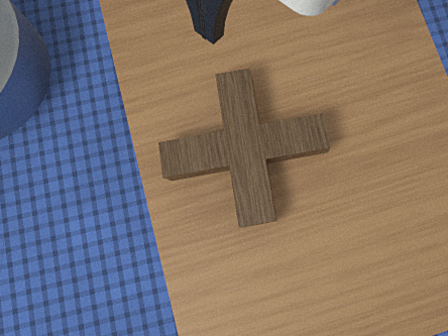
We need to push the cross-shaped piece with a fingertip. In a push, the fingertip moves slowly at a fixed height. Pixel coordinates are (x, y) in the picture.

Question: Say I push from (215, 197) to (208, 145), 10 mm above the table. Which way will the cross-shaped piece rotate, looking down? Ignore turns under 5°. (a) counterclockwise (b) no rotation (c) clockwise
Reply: c
